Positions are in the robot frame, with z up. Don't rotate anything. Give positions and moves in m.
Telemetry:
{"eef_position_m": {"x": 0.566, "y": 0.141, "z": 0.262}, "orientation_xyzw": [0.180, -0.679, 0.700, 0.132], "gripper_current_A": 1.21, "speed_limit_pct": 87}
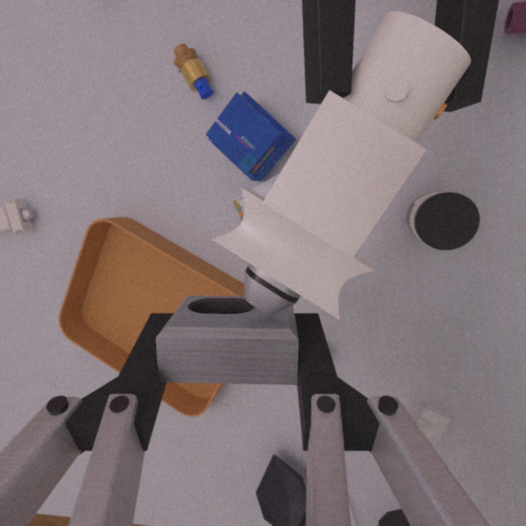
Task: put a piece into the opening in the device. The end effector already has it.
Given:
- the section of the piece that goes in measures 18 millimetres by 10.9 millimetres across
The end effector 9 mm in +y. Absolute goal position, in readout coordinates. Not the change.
{"x": 0.566, "y": 0.150, "z": 0.262}
